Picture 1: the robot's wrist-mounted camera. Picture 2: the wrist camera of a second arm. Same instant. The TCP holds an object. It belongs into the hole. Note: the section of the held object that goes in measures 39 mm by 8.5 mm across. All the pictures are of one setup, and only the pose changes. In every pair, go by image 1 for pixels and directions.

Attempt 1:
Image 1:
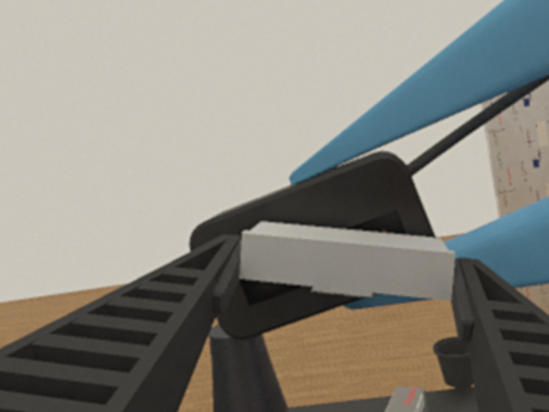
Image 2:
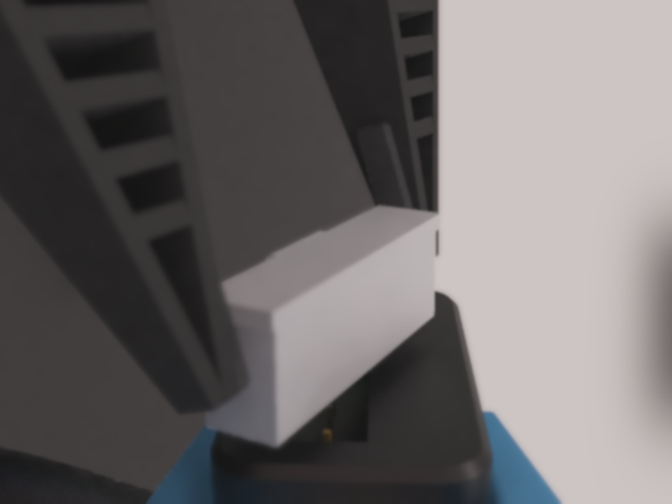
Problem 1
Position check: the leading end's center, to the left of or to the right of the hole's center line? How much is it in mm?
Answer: Right, 6.0 mm
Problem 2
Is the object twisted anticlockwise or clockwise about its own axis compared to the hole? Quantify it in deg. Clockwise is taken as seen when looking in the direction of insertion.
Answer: Clockwise, 25.9°
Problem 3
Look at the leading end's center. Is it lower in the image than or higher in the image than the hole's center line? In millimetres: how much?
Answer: Higher, 3.0 mm
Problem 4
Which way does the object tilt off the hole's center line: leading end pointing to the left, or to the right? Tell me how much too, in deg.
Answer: 0.0°
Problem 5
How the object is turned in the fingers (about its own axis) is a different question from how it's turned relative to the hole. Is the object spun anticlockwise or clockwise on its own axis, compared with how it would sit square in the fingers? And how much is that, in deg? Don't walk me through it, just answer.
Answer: 0.0°
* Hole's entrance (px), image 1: (321, 259)
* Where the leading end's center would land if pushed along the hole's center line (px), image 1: (348, 246)

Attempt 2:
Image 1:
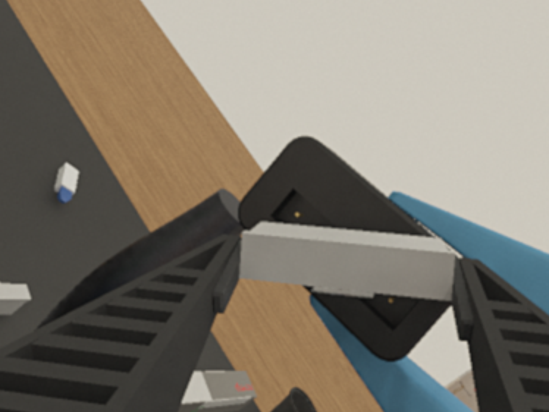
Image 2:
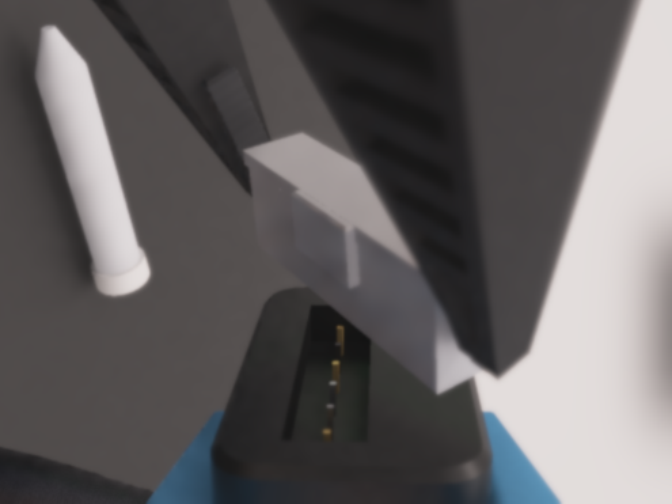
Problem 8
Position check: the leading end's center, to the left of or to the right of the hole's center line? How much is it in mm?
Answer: Right, 3.4 mm
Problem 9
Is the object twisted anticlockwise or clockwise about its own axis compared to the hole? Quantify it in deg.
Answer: Anticlockwise, 35.3°
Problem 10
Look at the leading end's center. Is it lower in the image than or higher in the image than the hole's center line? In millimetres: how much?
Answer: Higher, 2.0 mm
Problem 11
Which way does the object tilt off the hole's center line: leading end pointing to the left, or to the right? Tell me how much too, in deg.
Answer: Left, 8.0°
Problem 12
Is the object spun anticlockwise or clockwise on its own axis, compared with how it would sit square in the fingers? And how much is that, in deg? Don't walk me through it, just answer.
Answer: 0.0°
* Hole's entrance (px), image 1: (340, 256)
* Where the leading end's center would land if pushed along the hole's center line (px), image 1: (354, 247)

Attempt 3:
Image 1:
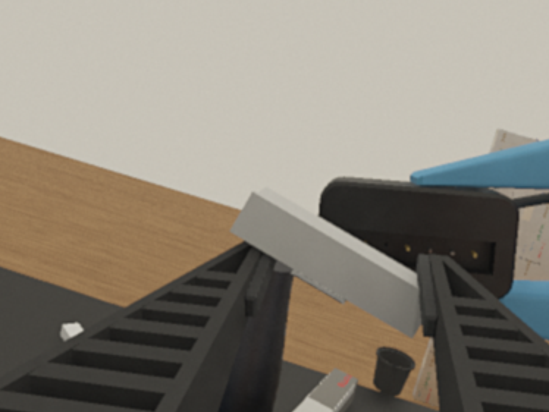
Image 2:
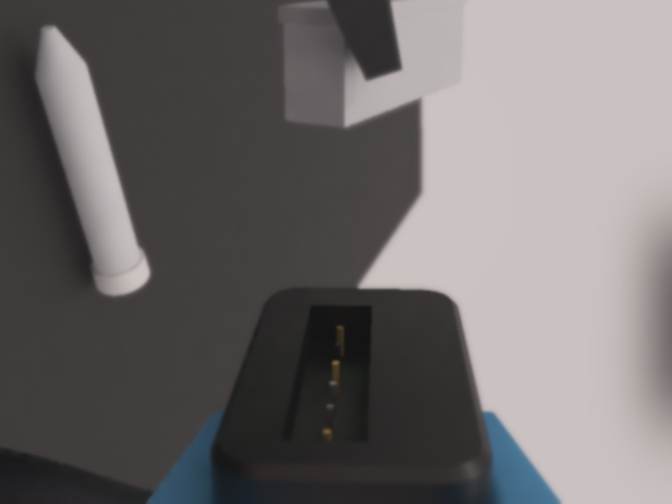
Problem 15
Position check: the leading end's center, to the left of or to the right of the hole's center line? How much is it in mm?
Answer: Left, 21.4 mm
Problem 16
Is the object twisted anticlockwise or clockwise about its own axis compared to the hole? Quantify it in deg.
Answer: Clockwise, 25.8°
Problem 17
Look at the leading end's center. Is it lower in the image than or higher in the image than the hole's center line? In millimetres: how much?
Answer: Higher, 7.4 mm
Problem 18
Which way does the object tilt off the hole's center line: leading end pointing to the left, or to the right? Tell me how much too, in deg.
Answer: Left, 2.8°
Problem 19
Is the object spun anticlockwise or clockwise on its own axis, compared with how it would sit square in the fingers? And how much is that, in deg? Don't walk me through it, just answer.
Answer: Clockwise, 25.8°
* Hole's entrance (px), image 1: (419, 251)
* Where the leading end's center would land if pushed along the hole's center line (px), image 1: (341, 223)

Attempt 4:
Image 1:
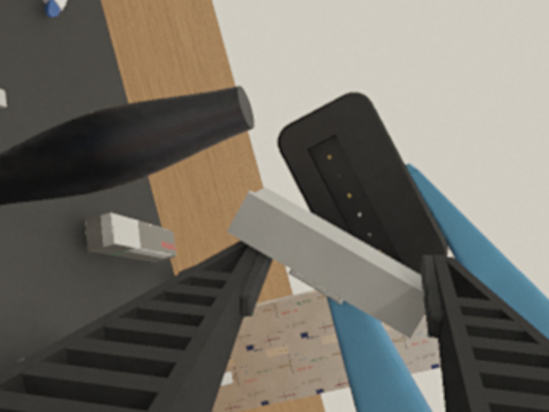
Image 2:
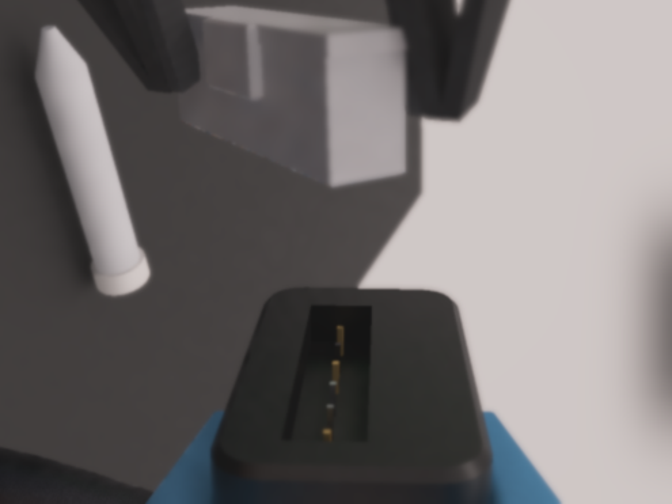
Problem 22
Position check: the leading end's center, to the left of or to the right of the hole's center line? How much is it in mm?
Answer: Left, 3.6 mm
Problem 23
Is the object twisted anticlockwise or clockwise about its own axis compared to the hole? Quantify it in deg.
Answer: Anticlockwise, 33.4°
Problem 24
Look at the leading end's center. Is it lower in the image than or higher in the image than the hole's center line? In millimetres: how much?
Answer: Lower, 6.7 mm
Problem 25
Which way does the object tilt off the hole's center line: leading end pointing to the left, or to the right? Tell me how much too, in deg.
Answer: Right, 0.1°
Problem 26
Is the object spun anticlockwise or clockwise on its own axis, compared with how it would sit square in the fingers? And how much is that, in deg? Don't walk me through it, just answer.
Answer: Clockwise, 24.8°
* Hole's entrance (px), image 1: (354, 205)
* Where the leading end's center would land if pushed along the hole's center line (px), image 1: (341, 229)

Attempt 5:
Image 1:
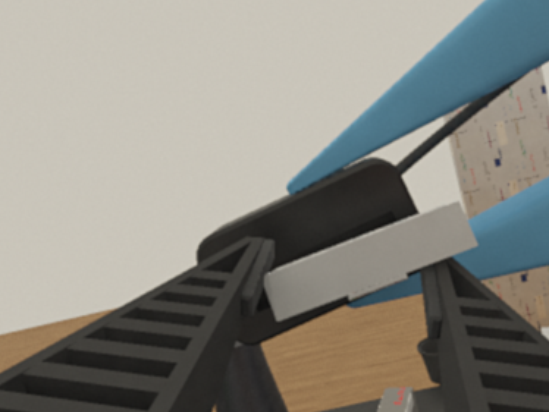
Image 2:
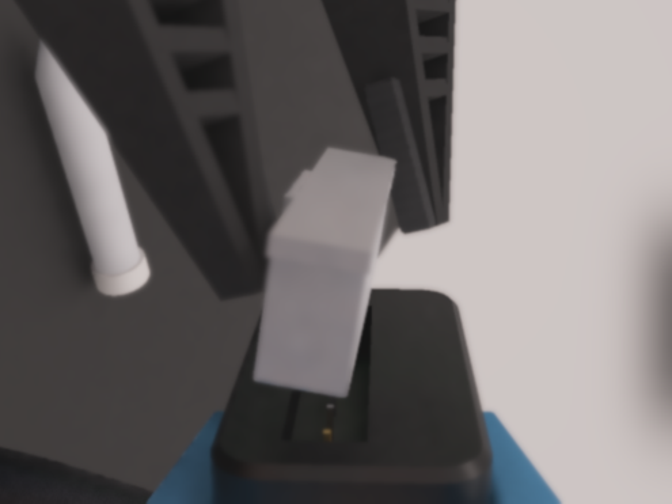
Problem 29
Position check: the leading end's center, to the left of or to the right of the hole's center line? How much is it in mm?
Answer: Right, 9.5 mm
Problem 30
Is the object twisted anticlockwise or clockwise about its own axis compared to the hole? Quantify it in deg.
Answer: Clockwise, 3.6°
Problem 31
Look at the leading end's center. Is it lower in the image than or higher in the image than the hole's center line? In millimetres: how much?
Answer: Higher, 4.1 mm
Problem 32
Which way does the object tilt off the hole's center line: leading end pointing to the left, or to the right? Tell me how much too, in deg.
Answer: Right, 3.0°
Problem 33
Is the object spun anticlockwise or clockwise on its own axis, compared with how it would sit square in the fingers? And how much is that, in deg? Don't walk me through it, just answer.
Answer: Anticlockwise, 26.1°
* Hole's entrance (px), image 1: (324, 262)
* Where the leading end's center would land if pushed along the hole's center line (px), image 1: (364, 245)

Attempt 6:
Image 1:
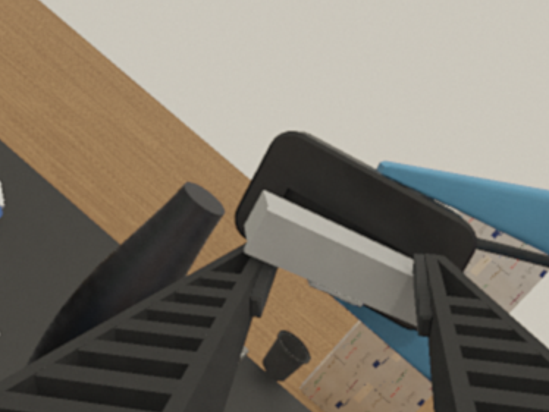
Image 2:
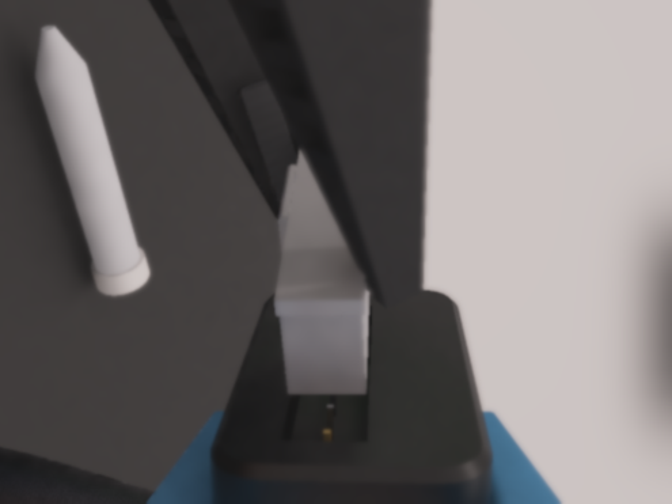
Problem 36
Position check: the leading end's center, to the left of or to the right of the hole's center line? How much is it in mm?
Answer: Left, 3.8 mm
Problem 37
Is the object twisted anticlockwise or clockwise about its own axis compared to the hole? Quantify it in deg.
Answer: Clockwise, 0.5°
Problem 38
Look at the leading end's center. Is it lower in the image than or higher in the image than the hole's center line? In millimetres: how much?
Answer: Higher, 2.1 mm
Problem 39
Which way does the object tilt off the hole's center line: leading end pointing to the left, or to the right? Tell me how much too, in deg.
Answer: Left, 17.0°
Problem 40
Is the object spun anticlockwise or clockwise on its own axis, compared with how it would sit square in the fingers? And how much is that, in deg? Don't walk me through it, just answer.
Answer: Clockwise, 26.0°
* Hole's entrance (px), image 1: (352, 244)
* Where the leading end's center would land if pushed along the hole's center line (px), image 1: (336, 235)
